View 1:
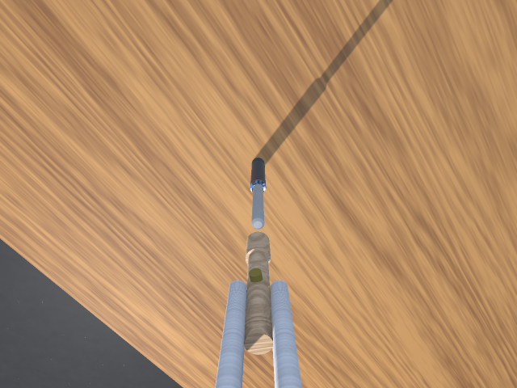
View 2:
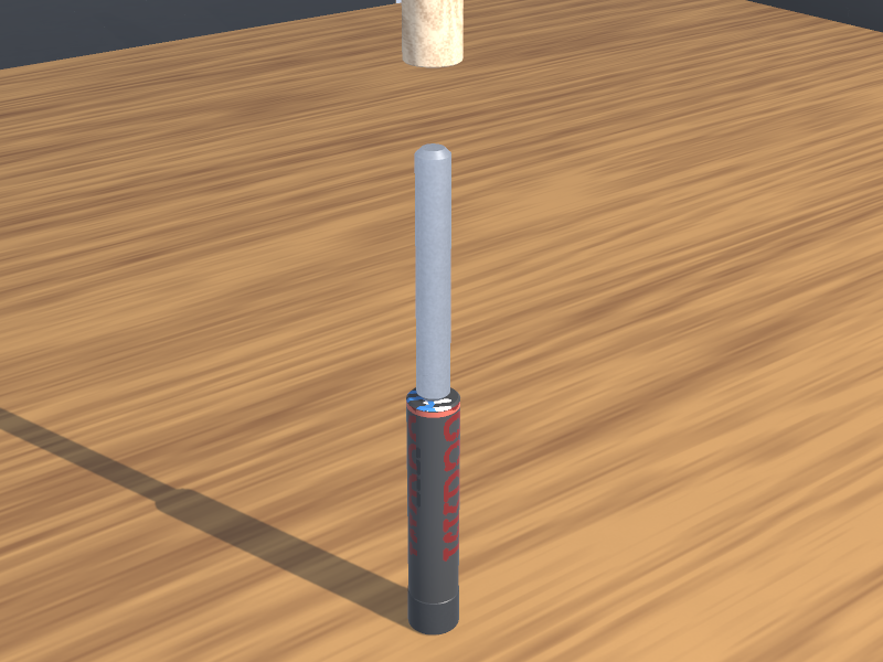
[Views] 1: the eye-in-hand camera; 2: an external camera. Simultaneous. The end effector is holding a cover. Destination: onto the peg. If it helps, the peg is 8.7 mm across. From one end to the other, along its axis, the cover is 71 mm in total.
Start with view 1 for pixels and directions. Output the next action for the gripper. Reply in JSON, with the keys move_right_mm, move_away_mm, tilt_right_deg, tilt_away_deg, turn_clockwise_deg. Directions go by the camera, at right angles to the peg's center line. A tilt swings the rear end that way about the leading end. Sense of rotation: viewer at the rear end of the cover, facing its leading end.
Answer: {"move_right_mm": -0.1, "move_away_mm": 0.1, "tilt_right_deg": 0, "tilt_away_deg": 0, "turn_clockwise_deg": 0}
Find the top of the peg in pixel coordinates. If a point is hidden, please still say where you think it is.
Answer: (257, 224)
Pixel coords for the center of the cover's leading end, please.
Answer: (257, 241)
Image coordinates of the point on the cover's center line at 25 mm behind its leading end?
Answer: (258, 267)
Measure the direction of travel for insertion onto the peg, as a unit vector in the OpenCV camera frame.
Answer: [0.00, -0.39, 0.92]
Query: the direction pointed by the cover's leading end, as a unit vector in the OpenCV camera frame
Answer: [-0.01, -0.39, 0.92]
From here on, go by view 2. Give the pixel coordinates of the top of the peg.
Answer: (433, 147)
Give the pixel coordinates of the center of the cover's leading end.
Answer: (432, 60)
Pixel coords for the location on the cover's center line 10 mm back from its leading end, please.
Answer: (432, 15)
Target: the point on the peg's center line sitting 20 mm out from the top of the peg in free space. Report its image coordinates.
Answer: (433, 62)
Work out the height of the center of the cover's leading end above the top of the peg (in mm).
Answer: 21
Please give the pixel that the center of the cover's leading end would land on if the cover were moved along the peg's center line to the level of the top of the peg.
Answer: (432, 147)
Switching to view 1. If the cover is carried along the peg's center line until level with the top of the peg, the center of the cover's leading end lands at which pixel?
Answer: (258, 224)
